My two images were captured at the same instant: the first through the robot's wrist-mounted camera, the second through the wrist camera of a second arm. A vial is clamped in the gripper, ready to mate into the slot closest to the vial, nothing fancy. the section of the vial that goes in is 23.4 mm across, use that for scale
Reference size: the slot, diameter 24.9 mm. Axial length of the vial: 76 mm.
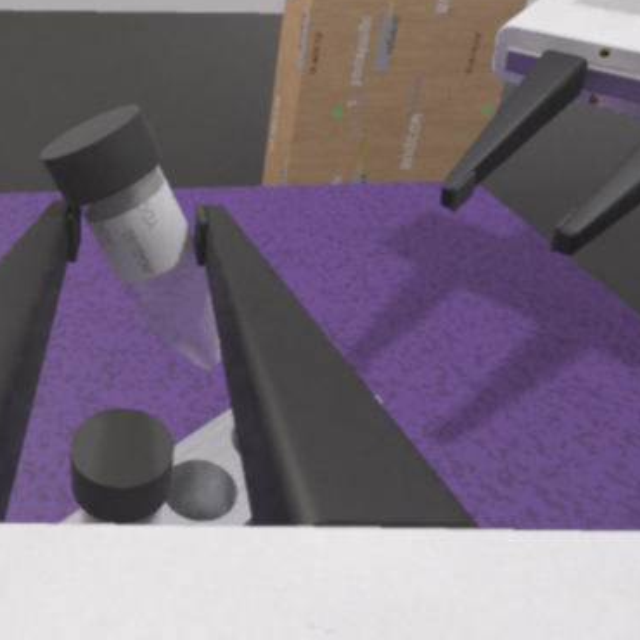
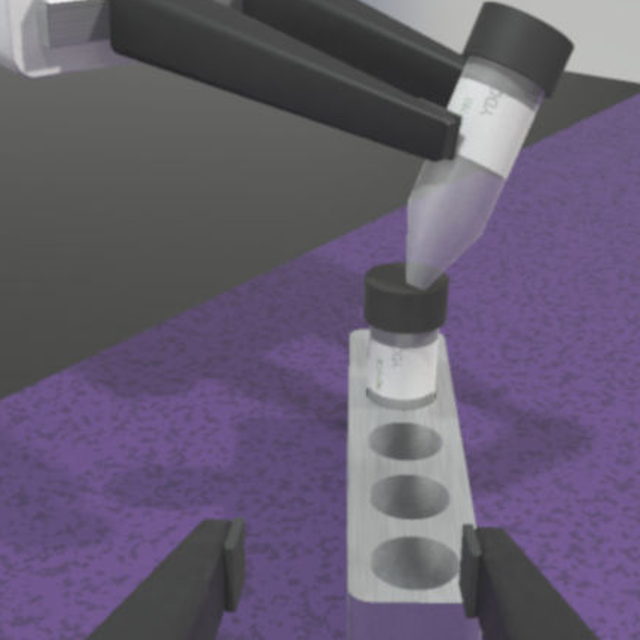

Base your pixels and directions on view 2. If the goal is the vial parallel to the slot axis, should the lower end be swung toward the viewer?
No
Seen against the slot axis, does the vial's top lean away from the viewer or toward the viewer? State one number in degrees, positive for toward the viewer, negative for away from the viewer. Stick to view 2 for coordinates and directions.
-19
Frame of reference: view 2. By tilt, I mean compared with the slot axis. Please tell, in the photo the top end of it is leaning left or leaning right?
right
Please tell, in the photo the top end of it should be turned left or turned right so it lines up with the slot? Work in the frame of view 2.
left
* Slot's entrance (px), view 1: (199, 489)
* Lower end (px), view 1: (210, 362)
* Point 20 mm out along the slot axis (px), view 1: (203, 444)
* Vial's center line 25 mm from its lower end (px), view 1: (174, 293)
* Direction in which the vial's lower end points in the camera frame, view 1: [0.42, 0.83, 0.35]
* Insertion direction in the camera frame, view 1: [-0.04, 0.87, 0.48]
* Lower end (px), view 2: (415, 286)
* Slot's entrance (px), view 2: (404, 440)
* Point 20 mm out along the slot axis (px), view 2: (407, 385)
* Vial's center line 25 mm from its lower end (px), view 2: (450, 204)
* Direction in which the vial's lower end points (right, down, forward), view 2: [-0.40, 0.87, 0.28]
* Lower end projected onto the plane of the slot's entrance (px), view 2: (406, 440)
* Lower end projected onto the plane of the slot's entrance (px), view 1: (198, 488)
